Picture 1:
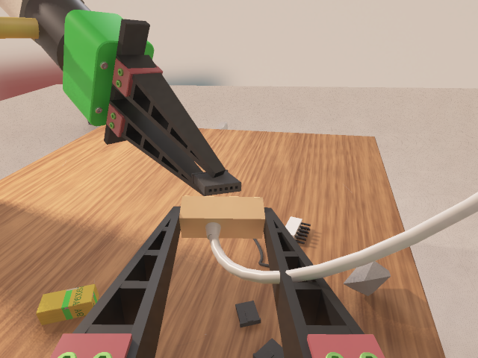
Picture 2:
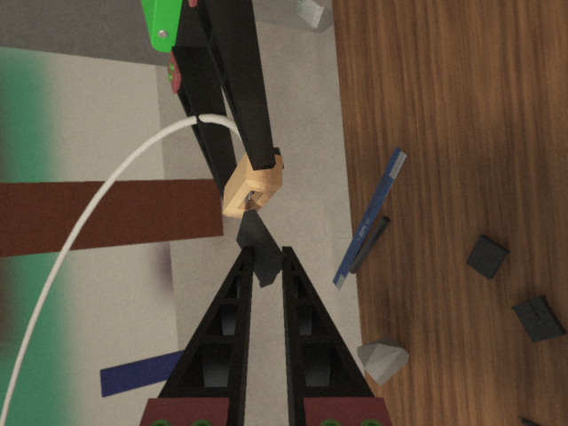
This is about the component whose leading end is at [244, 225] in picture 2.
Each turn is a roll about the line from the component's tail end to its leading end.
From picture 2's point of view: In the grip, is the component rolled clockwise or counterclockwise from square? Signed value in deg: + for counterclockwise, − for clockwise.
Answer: -14
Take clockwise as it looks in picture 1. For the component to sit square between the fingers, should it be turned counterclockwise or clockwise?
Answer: clockwise
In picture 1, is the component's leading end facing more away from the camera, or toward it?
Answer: toward
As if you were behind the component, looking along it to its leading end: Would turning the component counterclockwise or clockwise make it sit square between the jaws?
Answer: counterclockwise
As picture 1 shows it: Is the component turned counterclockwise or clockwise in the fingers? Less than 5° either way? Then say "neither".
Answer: counterclockwise
